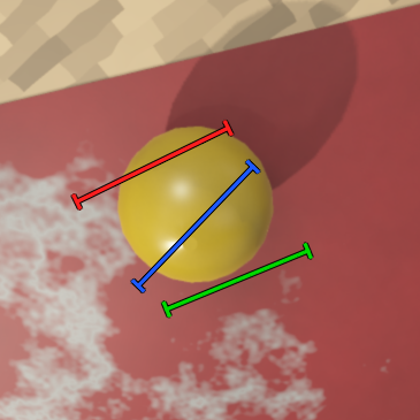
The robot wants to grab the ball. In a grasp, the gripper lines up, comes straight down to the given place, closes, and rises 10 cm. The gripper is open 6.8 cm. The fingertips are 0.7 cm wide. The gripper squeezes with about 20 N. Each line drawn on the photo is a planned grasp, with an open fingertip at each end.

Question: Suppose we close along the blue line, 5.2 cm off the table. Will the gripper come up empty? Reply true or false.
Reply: true
